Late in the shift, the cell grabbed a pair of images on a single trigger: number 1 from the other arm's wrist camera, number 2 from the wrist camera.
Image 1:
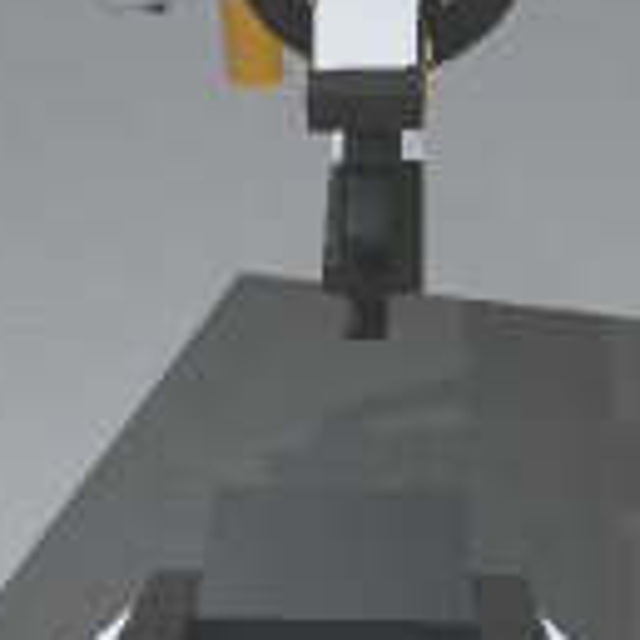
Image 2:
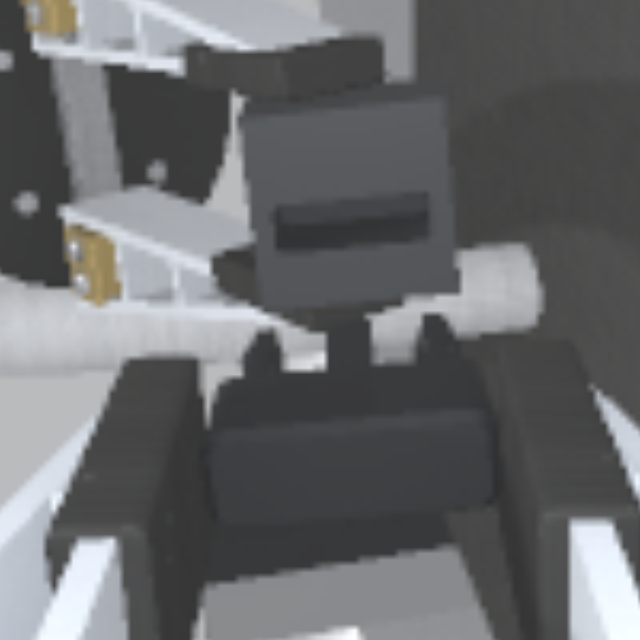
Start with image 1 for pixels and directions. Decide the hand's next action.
It's lined up and straight, so guide it straight in.
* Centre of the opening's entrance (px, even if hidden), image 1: [360, 560]
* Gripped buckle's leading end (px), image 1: [367, 291]
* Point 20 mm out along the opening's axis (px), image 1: [363, 451]
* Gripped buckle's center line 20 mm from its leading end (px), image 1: [369, 219]
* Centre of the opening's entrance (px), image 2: [352, 223]
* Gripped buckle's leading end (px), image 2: [352, 350]
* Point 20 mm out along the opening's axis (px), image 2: [352, 260]
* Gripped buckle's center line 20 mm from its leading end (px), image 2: [351, 421]
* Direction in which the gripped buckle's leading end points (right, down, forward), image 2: [0.04, -0.31, 0.95]
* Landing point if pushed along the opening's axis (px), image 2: [353, 223]
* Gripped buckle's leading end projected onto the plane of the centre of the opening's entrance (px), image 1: [361, 561]
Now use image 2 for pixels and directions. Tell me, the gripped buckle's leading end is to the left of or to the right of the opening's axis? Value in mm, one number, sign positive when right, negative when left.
0
